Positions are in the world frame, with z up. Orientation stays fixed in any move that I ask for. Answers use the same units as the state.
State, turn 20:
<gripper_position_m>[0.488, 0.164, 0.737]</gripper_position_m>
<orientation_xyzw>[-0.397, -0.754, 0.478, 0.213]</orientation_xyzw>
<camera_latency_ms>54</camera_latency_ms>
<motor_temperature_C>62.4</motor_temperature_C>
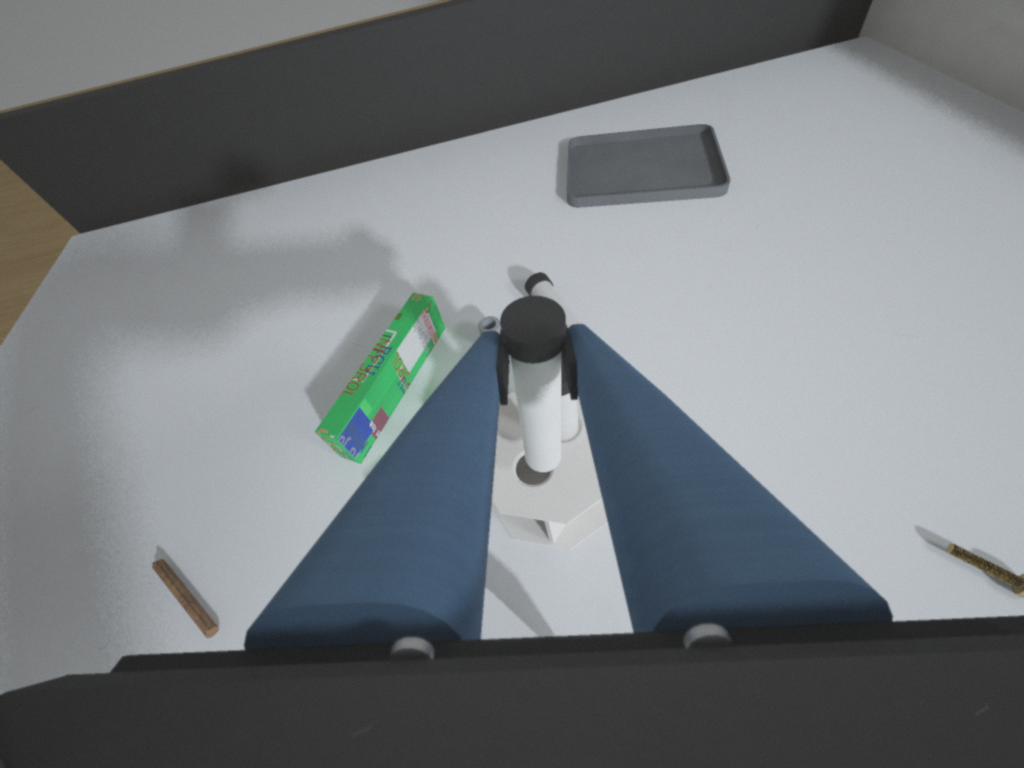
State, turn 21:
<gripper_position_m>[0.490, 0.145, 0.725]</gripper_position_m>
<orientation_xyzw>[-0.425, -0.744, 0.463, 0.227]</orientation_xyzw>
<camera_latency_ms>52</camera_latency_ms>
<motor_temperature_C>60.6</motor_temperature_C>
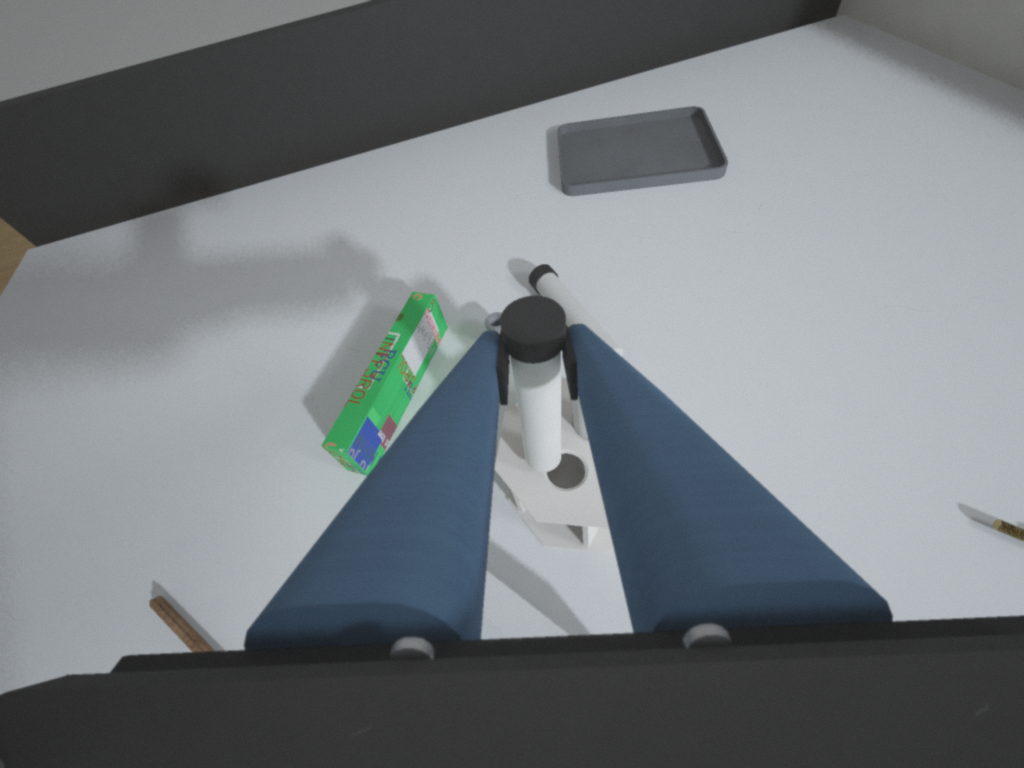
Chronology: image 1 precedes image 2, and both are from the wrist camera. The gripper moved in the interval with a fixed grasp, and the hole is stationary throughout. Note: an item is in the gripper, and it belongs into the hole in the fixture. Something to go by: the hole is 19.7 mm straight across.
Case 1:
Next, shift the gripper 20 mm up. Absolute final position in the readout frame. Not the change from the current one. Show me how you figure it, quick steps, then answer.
Now at [0.490, 0.145, 0.725]
Move by [0.000, 0.000, 0.020]
x: 0.490 + 0.000 = 0.490
y: 0.145 + 0.000 = 0.145
z: 0.725 + 0.020 = 0.745
Final answer: [0.490, 0.145, 0.745]
